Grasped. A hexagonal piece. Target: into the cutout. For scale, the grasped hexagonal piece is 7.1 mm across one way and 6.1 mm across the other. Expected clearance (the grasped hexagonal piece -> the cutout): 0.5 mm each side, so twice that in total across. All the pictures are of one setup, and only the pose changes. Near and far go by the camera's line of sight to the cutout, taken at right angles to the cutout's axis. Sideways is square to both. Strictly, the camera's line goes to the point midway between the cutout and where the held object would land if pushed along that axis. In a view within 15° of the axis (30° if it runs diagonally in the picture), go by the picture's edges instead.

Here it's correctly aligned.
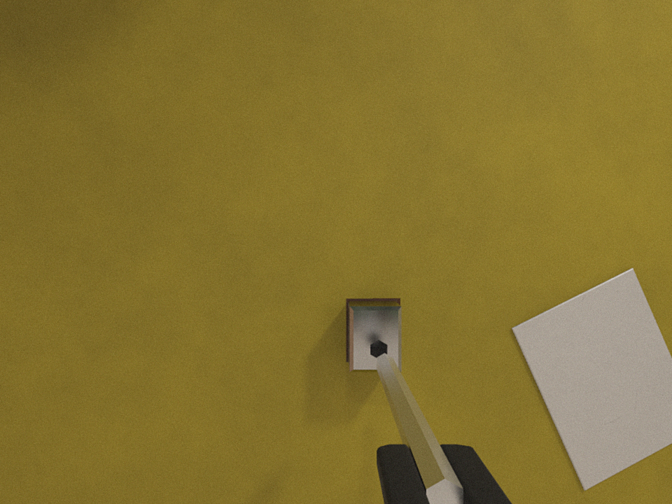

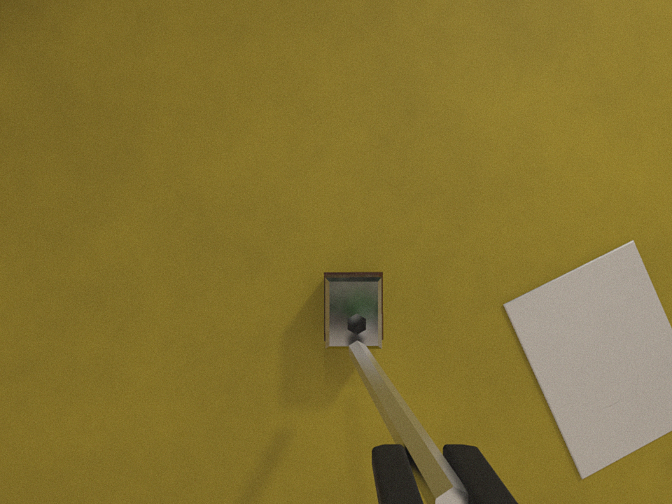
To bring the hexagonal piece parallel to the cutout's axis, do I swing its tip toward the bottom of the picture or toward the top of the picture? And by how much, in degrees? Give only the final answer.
5 degrees down

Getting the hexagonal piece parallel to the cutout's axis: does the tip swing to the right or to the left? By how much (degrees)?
9 degrees right

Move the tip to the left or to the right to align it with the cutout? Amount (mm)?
0.3 mm right

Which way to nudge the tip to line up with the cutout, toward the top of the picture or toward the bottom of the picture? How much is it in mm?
8.1 mm up

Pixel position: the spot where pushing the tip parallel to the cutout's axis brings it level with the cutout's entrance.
(356, 345)

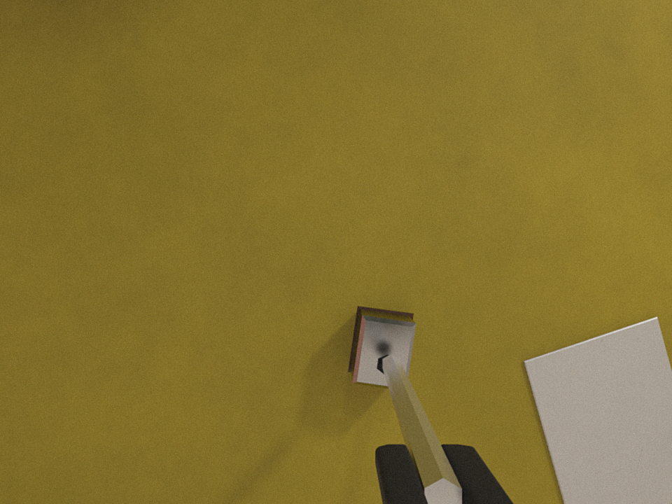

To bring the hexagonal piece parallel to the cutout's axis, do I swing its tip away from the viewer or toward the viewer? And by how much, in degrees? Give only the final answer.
1 degree toward

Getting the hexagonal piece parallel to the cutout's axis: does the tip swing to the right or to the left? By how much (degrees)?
2 degrees left

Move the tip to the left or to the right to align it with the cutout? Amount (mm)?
1.8 mm left

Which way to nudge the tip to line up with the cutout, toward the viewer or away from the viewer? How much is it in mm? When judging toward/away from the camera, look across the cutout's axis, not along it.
3.1 mm away

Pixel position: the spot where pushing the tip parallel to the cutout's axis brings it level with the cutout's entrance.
(387, 355)

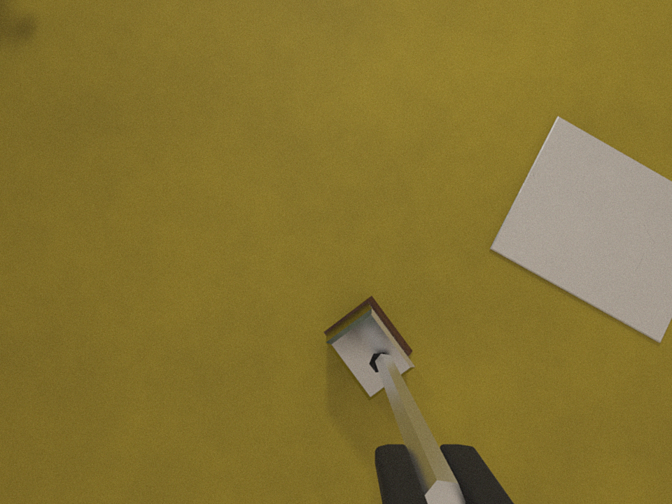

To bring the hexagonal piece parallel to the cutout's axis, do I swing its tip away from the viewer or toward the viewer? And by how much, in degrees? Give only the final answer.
0 degrees

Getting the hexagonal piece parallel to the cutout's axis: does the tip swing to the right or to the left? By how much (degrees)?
0 degrees

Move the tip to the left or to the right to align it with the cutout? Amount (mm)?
1.6 mm left

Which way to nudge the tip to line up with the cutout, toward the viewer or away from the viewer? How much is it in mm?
0.2 mm away

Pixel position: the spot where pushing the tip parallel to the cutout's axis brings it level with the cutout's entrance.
(383, 360)

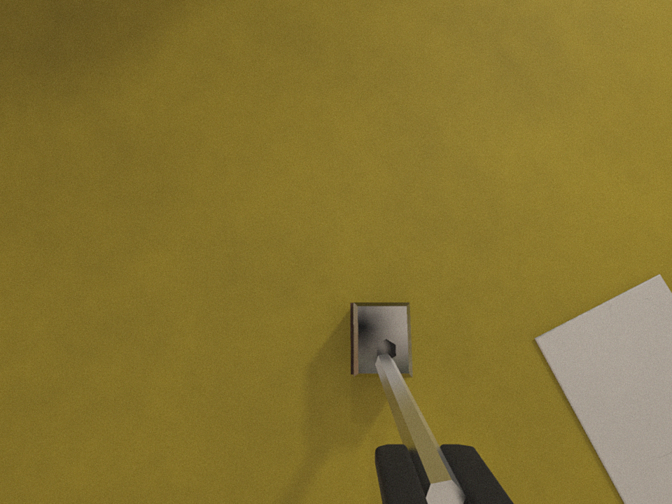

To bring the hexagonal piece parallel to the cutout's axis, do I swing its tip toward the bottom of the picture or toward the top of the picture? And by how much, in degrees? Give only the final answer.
12 degrees down

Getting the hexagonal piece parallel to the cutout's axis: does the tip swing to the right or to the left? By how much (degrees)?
2 degrees right

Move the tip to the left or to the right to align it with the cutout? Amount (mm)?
1.0 mm right

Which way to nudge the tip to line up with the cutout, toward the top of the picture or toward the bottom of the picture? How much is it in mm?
4.3 mm up

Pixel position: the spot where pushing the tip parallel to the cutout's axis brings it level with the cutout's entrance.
(384, 362)

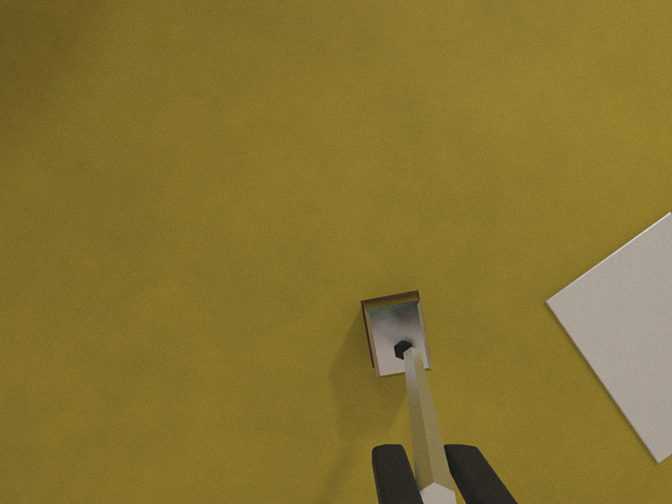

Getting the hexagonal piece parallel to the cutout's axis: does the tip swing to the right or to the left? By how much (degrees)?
6 degrees left

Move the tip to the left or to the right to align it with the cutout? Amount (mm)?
1.9 mm left

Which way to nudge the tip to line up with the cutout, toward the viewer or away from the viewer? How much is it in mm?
1.3 mm toward

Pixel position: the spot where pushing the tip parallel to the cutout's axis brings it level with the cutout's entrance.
(409, 351)

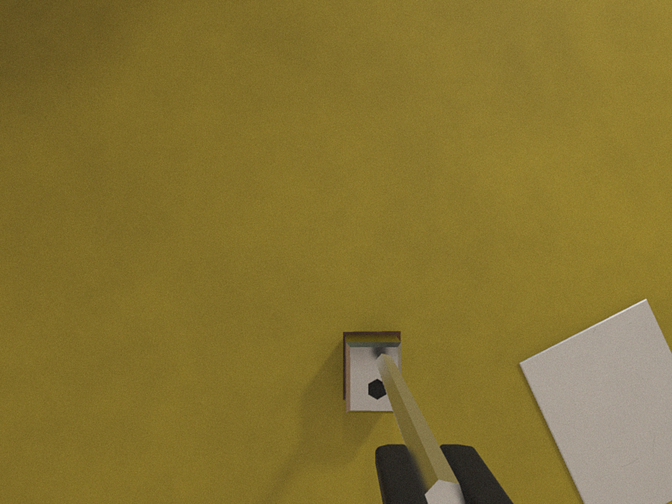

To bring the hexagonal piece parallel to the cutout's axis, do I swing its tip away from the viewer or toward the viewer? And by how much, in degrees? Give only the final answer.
2 degrees away

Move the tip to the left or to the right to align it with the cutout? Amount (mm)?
6.1 mm left

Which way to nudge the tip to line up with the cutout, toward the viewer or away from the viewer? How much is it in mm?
11.2 mm away

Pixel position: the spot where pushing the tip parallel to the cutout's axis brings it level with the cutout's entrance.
(381, 356)

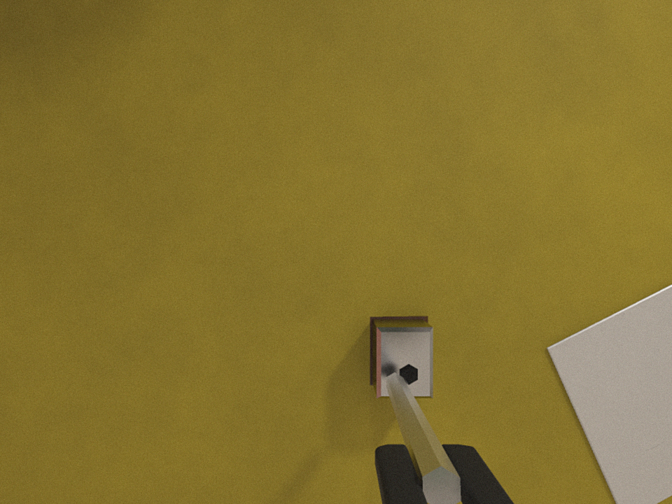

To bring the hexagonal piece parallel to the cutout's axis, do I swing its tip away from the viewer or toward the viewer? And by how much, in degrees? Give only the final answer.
8 degrees toward

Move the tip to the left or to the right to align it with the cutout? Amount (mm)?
6.1 mm right

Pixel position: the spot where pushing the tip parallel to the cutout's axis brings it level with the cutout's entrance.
(391, 376)
